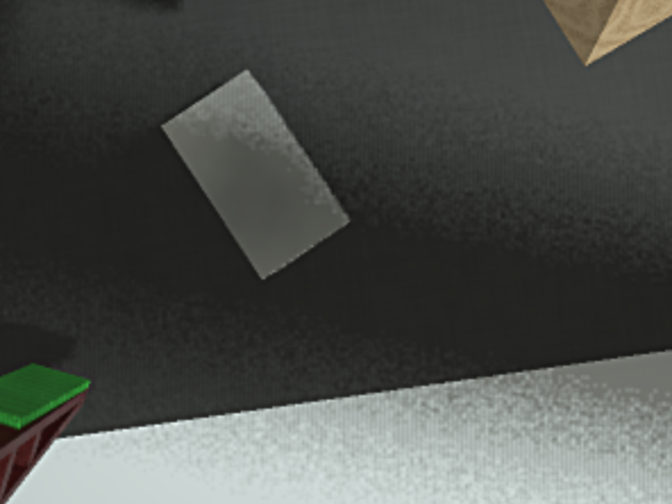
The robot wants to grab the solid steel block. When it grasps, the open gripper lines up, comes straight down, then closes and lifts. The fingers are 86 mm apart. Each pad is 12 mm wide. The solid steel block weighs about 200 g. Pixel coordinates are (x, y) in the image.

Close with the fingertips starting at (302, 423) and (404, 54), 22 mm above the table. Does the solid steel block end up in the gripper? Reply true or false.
false
